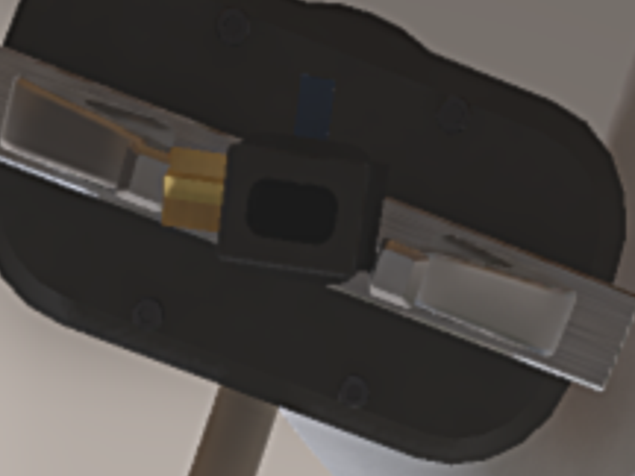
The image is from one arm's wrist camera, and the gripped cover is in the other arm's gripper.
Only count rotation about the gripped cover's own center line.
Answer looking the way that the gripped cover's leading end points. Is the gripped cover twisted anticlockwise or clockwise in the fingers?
Clockwise
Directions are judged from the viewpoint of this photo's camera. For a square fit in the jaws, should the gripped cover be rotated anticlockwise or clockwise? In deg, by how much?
Clockwise, 12°
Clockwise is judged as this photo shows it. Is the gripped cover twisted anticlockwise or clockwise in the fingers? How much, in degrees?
Anticlockwise, 12°
